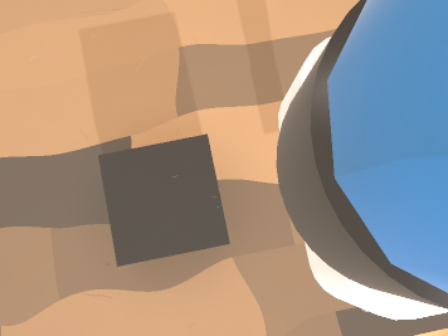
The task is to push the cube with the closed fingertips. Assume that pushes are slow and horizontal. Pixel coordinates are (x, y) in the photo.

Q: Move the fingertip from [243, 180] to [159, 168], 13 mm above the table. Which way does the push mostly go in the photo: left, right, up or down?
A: left

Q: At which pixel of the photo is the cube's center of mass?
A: [167, 203]

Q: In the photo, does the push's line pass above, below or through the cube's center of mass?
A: Above it

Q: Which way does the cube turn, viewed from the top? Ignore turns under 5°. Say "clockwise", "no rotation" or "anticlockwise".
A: anticlockwise
